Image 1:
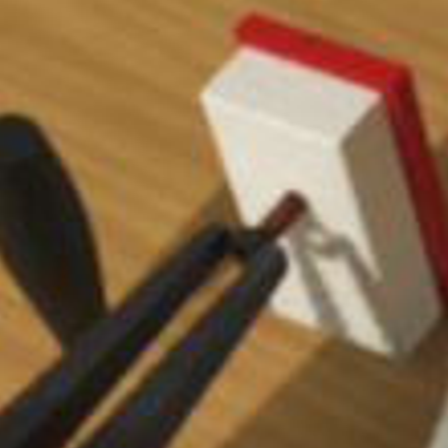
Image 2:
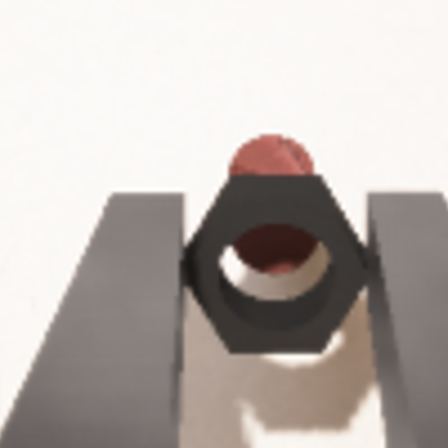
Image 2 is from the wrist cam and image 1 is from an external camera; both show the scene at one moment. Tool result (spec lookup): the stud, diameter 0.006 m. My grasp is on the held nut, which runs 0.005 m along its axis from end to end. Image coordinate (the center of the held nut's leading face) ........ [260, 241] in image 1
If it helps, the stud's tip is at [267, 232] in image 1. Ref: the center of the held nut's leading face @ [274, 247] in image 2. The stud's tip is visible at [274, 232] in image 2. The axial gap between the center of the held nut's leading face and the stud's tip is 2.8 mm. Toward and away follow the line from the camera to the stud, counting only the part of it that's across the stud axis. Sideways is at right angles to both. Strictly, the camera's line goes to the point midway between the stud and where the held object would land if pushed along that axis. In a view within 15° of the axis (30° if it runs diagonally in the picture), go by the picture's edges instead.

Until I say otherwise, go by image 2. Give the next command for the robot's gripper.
It's lined up and straight, so push it straight on.
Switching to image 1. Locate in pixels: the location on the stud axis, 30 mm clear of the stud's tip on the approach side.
[184, 327]
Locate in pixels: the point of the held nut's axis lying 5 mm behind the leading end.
[246, 256]
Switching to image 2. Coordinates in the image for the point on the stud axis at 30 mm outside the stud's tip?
[284, 433]
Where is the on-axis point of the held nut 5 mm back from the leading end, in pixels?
[276, 277]
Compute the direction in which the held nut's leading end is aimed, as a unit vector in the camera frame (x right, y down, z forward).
[0.00, -0.30, 0.95]
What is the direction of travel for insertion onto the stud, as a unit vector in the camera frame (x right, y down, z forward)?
[0.00, -0.30, 0.95]
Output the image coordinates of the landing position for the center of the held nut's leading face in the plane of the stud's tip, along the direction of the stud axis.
[274, 232]
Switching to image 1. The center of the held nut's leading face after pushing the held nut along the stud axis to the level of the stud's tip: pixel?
[267, 232]
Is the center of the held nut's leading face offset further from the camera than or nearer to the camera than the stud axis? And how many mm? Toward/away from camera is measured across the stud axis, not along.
0 mm
